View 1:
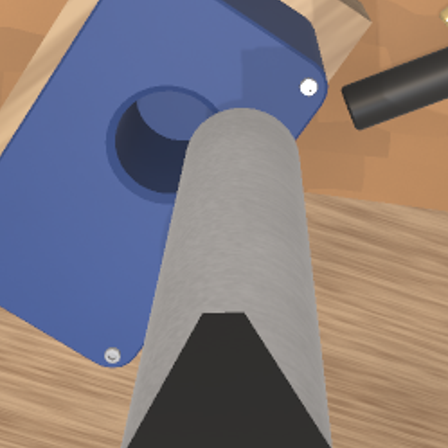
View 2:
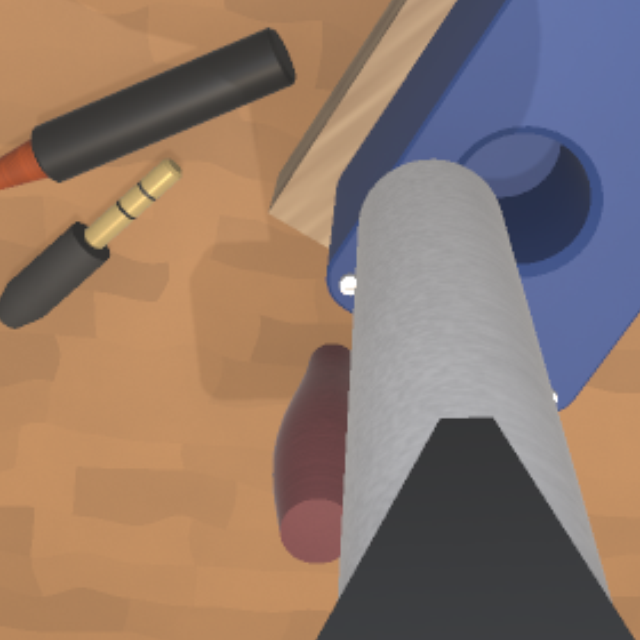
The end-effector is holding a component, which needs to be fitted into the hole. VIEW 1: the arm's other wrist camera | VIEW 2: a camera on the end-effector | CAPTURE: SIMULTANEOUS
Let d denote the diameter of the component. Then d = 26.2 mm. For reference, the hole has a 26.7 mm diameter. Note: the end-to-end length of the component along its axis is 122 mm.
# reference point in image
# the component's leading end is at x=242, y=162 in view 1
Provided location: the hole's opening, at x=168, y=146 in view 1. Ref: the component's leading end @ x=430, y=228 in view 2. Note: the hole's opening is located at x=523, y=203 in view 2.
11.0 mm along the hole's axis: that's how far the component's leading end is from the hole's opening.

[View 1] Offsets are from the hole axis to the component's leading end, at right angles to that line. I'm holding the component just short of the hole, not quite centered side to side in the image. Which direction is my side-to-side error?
Rightward.

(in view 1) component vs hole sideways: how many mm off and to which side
17.8 mm, right

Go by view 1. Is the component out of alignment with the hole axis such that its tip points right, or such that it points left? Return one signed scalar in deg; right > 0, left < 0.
0

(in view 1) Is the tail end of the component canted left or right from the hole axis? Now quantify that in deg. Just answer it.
0 deg

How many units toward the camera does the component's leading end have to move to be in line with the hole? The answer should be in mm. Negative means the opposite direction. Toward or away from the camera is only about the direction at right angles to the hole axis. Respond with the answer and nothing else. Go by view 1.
-3.3

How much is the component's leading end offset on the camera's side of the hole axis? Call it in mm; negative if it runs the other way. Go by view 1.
+3.3

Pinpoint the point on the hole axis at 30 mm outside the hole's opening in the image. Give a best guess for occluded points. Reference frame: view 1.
x=154, y=194

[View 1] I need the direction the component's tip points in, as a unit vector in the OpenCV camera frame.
[0.05, -0.29, 0.96]

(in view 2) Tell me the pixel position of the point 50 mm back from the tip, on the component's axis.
x=445, y=355

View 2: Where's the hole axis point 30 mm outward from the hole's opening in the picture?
x=544, y=264

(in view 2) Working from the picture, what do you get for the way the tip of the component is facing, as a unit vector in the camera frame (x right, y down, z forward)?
[-0.06, -0.28, 0.96]

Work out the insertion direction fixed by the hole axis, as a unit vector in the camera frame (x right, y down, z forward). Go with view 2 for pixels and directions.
[-0.06, -0.28, 0.96]

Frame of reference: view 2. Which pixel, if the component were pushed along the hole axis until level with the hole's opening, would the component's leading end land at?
x=428, y=207

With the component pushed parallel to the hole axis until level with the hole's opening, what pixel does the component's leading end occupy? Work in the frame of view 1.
x=243, y=145

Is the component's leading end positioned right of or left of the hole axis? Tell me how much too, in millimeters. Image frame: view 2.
left, 17.8 mm
